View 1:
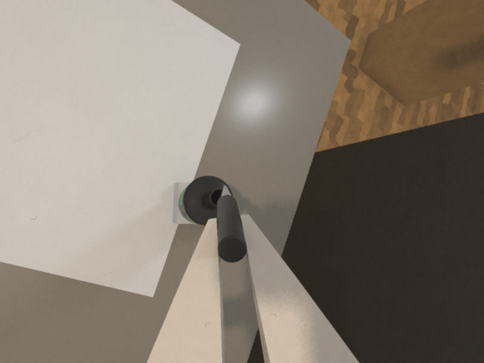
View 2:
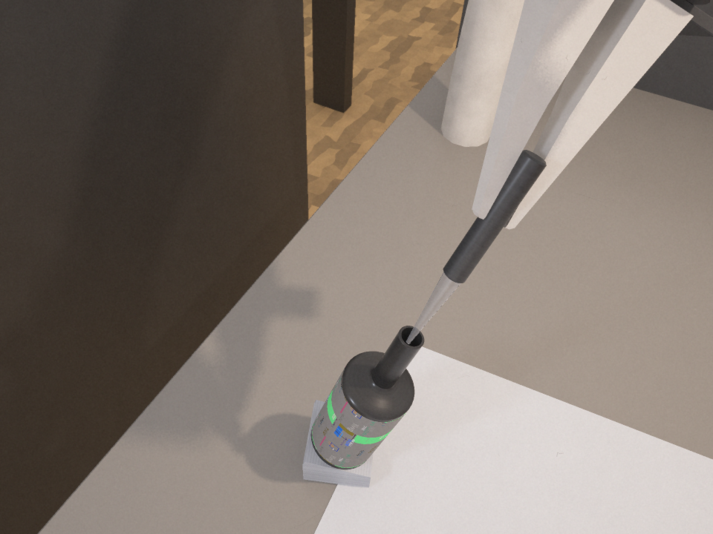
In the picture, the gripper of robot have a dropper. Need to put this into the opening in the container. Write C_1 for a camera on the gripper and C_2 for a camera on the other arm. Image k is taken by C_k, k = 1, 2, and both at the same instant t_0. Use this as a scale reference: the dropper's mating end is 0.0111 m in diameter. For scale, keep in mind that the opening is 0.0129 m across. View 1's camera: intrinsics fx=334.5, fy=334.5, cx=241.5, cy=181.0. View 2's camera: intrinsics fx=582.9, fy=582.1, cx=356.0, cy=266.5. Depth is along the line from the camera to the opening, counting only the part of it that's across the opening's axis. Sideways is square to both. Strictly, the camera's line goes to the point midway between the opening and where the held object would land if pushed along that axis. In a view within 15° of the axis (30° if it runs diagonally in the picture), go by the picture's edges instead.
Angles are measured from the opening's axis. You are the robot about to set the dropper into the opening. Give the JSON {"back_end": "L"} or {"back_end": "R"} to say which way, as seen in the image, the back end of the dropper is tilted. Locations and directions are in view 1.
{"back_end": "L"}
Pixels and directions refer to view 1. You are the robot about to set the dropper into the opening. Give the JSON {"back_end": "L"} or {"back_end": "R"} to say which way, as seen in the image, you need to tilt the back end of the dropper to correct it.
{"back_end": "R"}
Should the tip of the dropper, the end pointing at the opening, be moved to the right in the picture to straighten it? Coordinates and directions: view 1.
No
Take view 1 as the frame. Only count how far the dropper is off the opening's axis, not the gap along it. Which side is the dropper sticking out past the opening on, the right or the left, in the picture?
right
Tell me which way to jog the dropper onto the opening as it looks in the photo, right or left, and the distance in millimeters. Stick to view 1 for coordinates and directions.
Left, 4.1 millimeters
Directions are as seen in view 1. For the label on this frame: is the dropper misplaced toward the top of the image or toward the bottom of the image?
Top
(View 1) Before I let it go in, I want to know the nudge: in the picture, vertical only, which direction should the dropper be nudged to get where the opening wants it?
Down
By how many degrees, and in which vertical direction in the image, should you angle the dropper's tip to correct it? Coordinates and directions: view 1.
18° down
